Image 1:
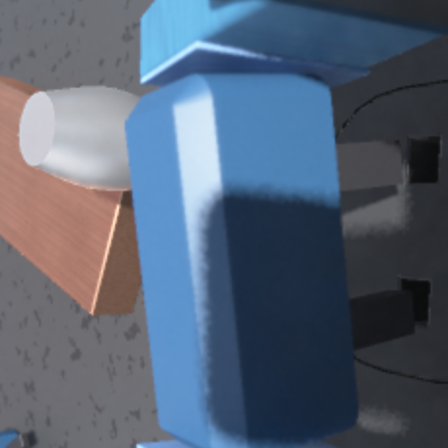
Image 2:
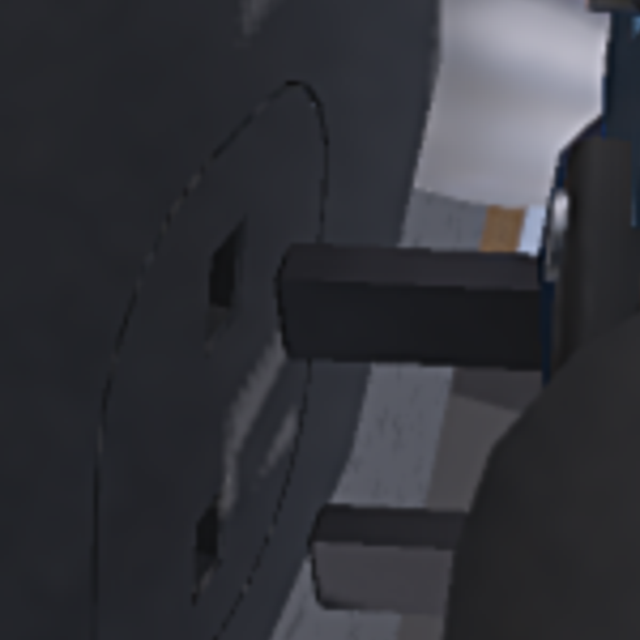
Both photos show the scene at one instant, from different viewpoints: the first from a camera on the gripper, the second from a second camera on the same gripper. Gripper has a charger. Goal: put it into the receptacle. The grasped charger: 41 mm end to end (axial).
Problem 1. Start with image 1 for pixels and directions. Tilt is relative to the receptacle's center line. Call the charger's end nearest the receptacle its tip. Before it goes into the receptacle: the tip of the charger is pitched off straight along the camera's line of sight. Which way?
Toward the lens
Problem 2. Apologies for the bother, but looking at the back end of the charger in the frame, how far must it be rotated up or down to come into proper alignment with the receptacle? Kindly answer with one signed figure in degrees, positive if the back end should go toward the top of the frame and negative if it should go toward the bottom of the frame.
+9°
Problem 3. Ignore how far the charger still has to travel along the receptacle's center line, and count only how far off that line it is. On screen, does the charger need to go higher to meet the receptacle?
Yes
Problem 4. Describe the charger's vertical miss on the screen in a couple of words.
Too far down
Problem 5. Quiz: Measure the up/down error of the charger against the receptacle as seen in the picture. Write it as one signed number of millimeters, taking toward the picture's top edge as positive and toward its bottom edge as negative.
-1.1 mm
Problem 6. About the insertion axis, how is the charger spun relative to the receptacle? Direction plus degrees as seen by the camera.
CCW 3°
